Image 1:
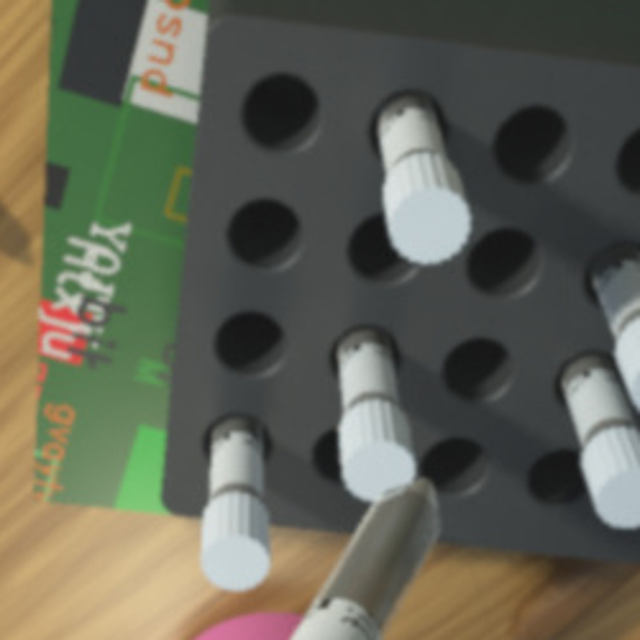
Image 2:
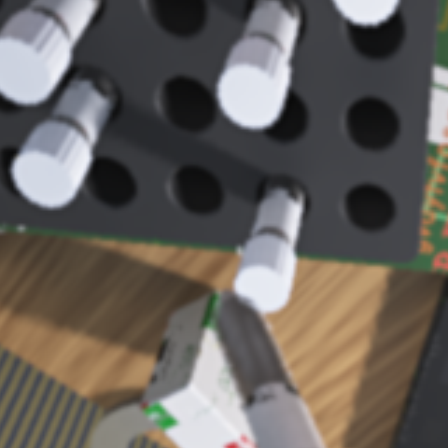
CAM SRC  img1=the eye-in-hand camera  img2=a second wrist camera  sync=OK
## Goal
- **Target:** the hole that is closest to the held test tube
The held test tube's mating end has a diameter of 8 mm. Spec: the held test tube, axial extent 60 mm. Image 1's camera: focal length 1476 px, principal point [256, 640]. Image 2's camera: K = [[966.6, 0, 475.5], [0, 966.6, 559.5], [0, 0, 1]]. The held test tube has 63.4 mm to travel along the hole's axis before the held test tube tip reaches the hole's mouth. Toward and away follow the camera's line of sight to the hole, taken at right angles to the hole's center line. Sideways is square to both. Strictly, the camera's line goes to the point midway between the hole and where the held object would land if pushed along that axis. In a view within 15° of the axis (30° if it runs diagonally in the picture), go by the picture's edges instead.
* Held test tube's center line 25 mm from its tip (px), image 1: [355, 607]
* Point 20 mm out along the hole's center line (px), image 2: [266, 164]
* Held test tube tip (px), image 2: [226, 294]
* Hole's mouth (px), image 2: [279, 115]
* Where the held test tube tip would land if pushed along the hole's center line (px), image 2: [277, 110]
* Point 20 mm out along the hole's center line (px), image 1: [395, 310]
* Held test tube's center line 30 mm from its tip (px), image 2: [275, 411]
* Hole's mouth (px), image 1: [385, 250]
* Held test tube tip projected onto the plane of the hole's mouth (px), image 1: [386, 256]
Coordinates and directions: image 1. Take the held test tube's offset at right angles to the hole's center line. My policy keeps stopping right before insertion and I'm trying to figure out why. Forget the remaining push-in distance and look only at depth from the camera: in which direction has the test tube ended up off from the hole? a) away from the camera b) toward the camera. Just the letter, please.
a
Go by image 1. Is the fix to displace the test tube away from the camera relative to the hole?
No
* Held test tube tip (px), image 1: [424, 486]
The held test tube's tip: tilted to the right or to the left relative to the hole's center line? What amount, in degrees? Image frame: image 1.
Right, 21.2°
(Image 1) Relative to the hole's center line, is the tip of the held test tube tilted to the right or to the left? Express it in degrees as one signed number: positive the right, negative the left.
21.2
